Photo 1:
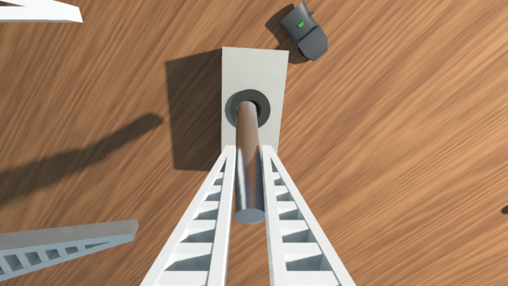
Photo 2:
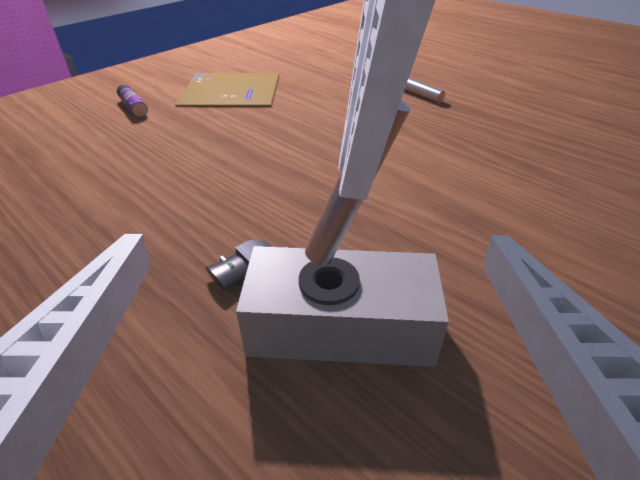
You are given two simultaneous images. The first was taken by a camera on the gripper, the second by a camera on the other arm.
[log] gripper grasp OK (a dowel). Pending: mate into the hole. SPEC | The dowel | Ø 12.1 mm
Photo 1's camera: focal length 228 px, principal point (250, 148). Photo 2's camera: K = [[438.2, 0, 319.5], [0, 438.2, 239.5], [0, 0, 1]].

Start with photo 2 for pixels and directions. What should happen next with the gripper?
Tilt the dowel's rear end 21 degrees to the left, pivoting on its tip. Move the dowel 4.6 mm to the right and 2.5 mm further from the camera. Then slide it straight in.
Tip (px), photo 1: (246, 109)
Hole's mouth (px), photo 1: (250, 110)
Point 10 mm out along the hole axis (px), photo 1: (250, 114)
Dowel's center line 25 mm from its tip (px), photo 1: (247, 137)
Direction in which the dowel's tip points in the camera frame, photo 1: [-0.03, -0.70, 0.71]
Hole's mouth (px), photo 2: (329, 277)
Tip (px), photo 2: (318, 255)
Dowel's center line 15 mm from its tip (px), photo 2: (331, 228)
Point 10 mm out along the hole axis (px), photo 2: (329, 261)
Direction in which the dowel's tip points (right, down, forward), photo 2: [-0.35, 0.73, 0.59]
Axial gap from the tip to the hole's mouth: 16.2 mm
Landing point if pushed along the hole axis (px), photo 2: (318, 281)
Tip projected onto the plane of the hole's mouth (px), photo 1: (246, 103)
